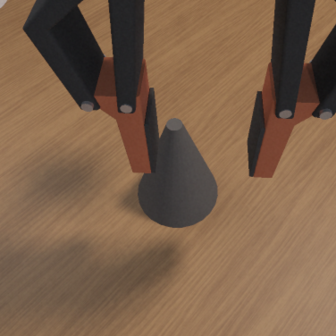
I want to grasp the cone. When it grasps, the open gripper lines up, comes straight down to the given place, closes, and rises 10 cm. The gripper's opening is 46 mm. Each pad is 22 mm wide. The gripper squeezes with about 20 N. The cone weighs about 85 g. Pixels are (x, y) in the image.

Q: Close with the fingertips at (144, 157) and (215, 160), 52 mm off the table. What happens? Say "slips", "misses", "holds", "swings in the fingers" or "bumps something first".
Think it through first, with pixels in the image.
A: Way in: clear.
The fingers overlap it by 28 mm from their tips.
Width at the pads: 26 mm
Once gripped, the pads press on it about 20° from head-on.
Weight: about 85 g
Center of mass: (177, 174), 4 mm horizontally from the middle of where it's gripped
The pads can hold that.
Answer: holds
